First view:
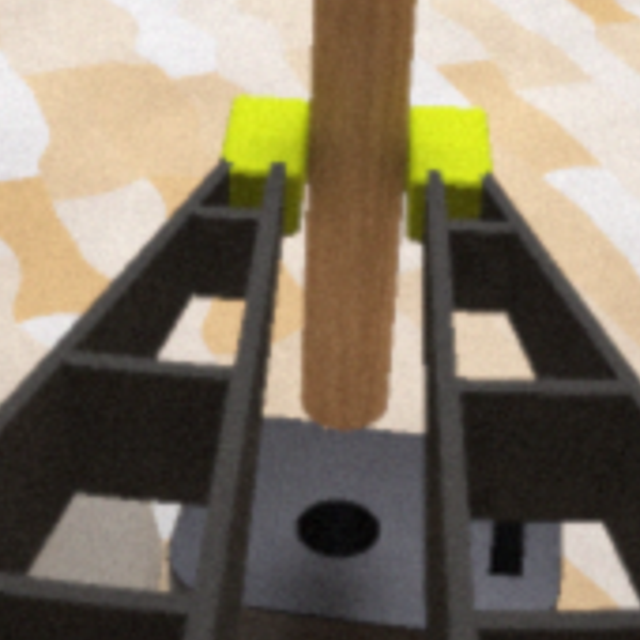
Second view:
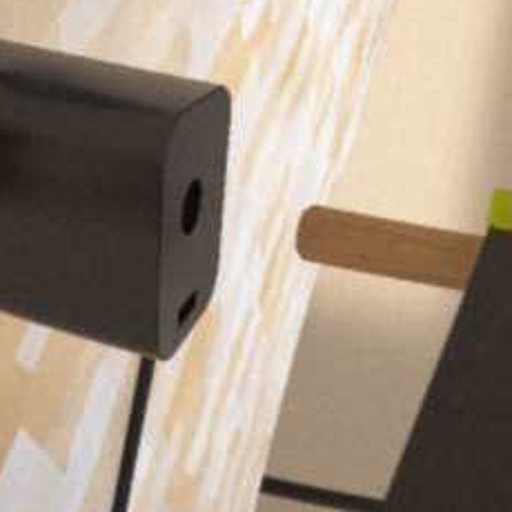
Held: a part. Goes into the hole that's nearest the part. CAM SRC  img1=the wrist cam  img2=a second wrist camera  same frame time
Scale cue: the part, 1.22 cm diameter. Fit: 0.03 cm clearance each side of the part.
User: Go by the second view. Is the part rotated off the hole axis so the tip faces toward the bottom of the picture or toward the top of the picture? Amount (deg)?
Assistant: 0°
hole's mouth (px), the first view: (337, 528)
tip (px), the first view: (343, 409)
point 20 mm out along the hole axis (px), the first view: (342, 433)
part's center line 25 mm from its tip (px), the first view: (351, 268)
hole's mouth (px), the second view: (192, 207)
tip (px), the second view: (300, 230)
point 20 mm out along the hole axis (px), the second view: (279, 226)
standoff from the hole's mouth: 24.5 mm
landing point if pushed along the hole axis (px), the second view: (192, 206)
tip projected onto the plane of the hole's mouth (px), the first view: (337, 527)
